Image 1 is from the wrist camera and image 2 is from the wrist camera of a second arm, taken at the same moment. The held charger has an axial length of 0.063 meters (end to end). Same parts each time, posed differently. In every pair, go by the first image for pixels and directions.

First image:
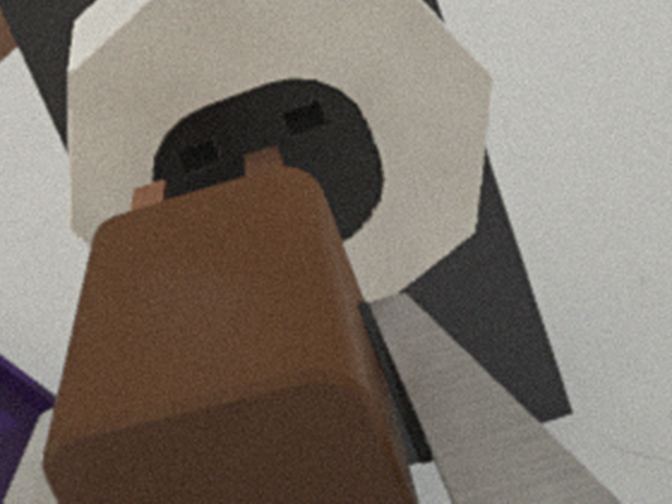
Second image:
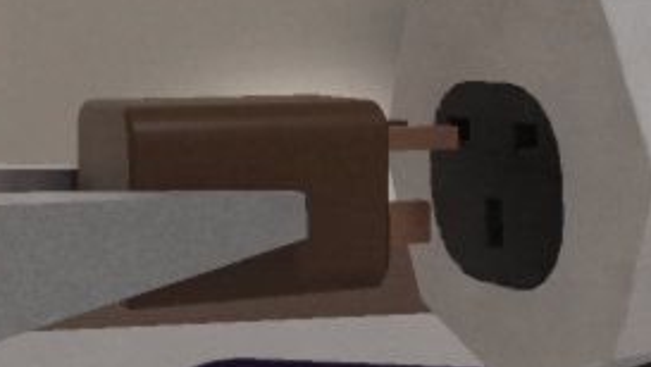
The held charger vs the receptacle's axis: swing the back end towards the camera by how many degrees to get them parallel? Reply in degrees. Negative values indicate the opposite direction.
-2.1

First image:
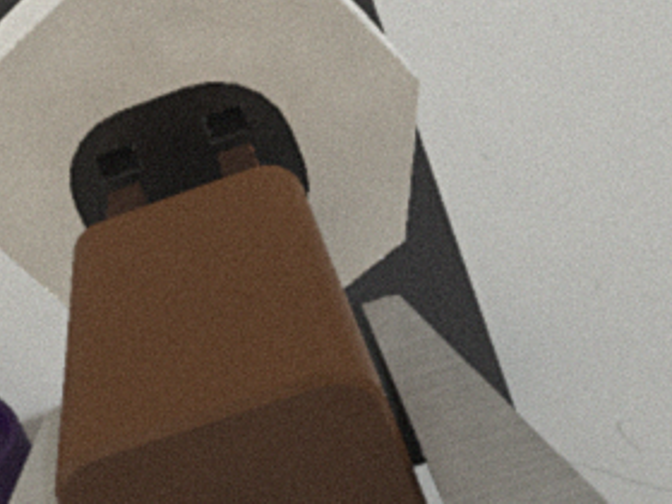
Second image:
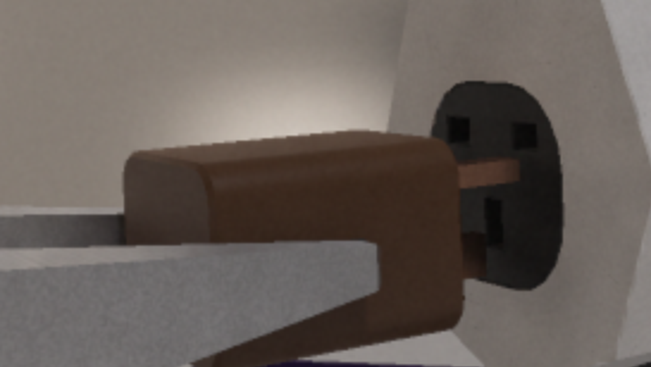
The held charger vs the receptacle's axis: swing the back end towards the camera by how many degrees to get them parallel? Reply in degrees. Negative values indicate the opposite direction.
0.0

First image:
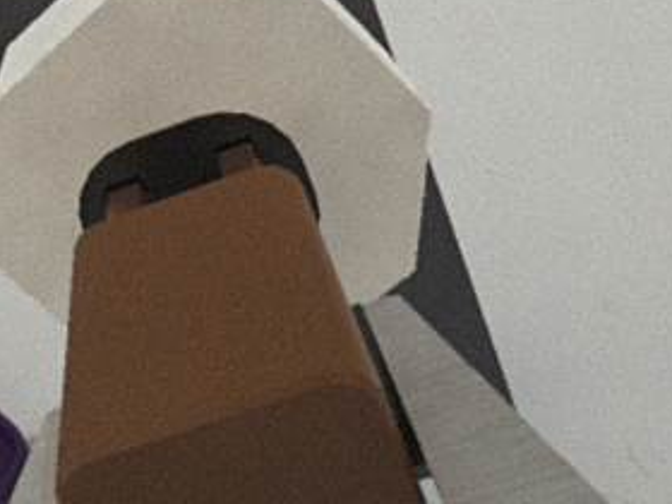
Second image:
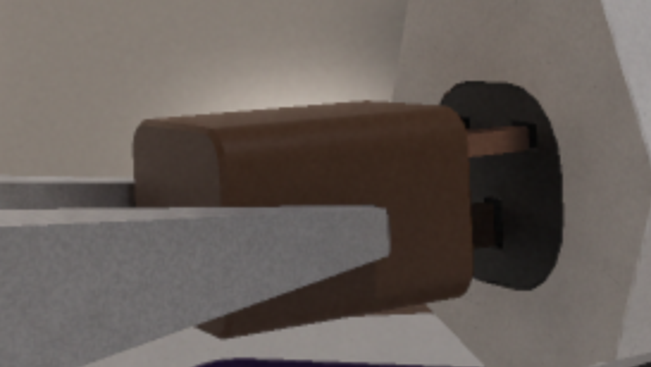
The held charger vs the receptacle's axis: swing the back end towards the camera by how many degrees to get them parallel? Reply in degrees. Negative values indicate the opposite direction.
0.0

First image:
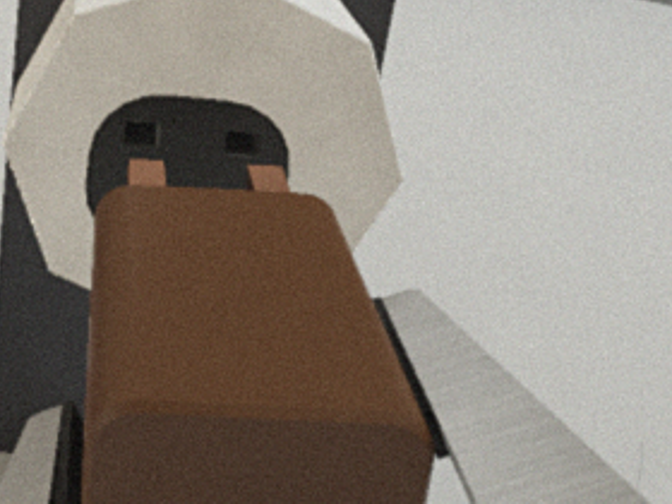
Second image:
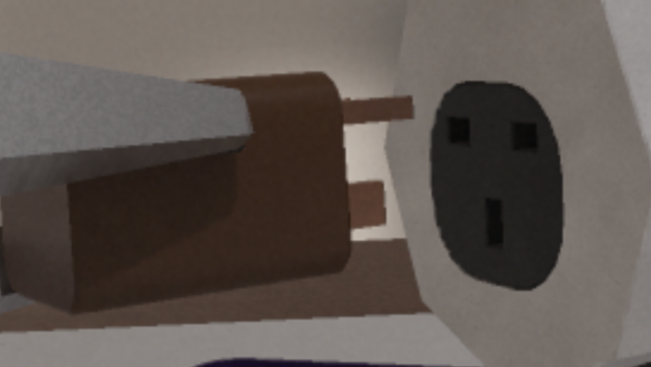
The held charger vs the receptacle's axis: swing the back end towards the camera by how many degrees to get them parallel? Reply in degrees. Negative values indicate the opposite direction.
0.0
